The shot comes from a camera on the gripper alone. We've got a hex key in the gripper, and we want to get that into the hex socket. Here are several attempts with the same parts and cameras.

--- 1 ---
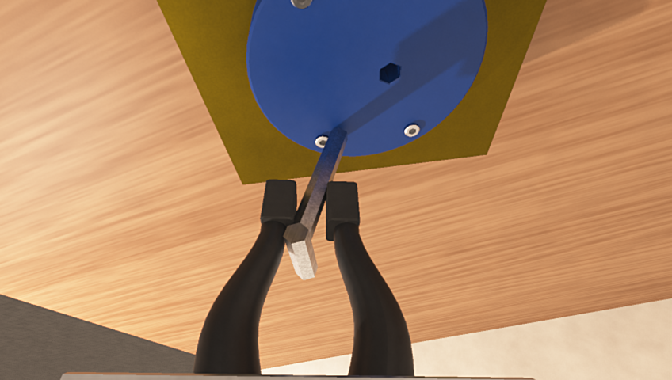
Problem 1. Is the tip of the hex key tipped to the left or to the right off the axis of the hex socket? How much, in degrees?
18.6° right

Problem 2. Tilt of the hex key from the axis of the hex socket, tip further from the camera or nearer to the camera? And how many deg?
7.1° further

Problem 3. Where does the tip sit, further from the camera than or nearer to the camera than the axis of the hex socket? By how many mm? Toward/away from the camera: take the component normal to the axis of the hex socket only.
19.7 mm further

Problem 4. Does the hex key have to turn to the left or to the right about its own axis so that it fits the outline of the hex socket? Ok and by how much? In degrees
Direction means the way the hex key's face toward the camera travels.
0.6° right
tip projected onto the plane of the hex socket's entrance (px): (339, 132)
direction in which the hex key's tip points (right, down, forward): [0.27, -0.71, 0.65]

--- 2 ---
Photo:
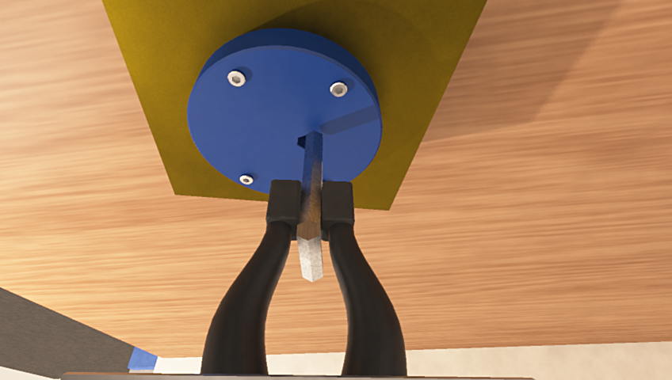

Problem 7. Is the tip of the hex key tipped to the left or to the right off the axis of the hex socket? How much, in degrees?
0.7° right

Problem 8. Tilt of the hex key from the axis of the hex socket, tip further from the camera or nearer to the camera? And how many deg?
6.9° further

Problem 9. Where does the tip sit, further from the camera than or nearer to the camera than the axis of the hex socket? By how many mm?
5.8 mm nearer

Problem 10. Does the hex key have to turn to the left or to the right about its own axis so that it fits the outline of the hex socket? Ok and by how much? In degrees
8.9° right
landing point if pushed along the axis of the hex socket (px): (314, 132)
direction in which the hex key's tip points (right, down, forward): [0.01, -0.68, 0.74]

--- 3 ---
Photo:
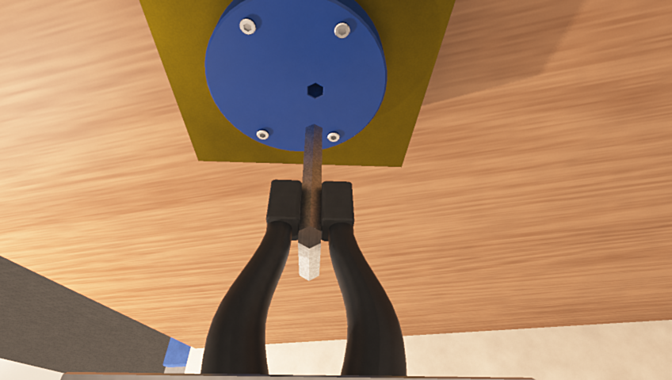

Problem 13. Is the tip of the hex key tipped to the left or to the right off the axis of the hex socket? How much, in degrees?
0.0°

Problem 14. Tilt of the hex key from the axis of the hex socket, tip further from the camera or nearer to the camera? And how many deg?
0.0°

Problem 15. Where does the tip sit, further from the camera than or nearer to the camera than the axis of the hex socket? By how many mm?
0.0 mm

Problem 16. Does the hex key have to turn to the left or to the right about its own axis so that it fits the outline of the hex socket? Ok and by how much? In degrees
0.0°
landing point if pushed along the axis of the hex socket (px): (315, 91)
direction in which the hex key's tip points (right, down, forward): [0.00, -0.76, 0.65]

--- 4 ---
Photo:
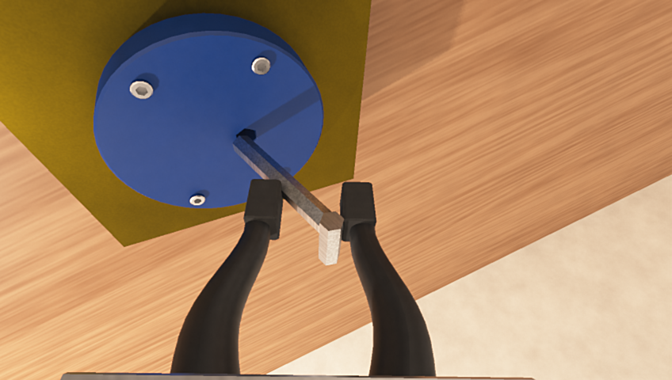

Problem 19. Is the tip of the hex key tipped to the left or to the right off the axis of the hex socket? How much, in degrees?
21.3° left

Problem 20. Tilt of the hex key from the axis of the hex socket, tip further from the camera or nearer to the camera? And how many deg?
1.5° nearer

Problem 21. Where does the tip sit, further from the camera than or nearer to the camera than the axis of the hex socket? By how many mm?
0.7 mm further

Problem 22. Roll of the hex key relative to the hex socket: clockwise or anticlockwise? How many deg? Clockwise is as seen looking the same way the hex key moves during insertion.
2.3° clockwise
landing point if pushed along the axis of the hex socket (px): (239, 140)
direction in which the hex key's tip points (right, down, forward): [-0.67, -0.57, 0.47]

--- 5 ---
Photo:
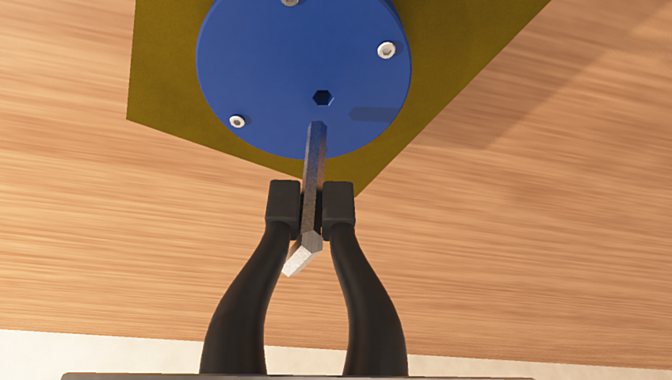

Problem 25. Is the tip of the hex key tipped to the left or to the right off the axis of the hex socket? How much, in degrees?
2.2° right

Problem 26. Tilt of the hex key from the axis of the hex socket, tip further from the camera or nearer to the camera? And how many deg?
4.6° nearer

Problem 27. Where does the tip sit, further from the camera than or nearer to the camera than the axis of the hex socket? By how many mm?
7.2 mm further

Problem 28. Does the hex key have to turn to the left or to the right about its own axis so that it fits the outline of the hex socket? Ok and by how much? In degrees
4.9° right
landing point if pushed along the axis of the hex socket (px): (318, 112)
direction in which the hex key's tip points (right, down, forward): [0.04, -0.81, 0.59]

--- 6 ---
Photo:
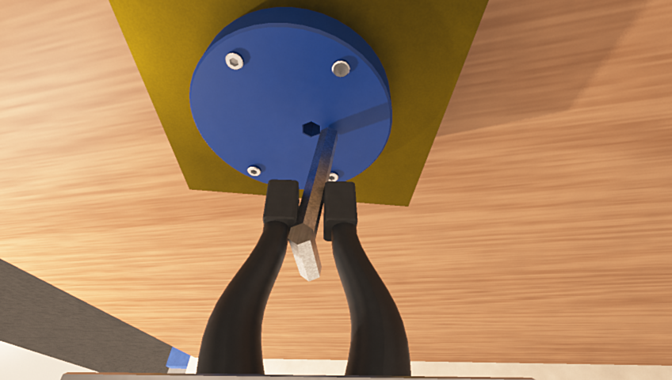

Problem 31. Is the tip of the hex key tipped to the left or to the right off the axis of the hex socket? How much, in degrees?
5.9° right

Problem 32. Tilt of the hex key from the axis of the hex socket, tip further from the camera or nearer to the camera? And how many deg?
0.9° further

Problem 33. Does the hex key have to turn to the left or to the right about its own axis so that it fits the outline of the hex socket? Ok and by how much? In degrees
9.2° right
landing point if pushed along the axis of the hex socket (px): (329, 130)
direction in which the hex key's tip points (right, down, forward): [0.17, -0.72, 0.67]
